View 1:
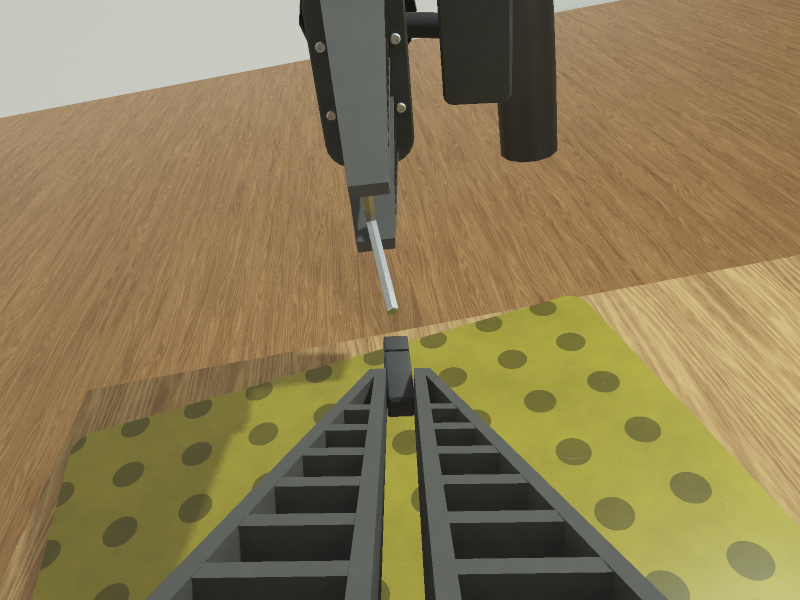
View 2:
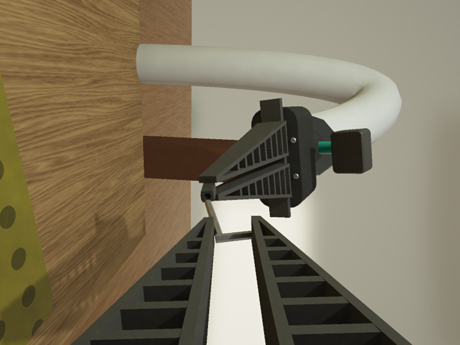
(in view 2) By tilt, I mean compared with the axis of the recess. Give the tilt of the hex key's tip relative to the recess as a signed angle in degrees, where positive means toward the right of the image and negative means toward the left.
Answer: -12°
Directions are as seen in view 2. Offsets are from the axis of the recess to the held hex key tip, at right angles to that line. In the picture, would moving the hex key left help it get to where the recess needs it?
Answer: Yes
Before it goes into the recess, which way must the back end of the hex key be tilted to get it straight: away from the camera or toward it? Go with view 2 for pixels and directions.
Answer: The back end must be tilted 4° toward the camera.
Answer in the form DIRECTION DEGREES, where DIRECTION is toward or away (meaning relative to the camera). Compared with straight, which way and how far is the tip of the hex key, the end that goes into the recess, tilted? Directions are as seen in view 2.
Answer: toward 4
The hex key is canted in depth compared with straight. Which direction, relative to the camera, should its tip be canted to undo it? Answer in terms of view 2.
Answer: Away from the camera
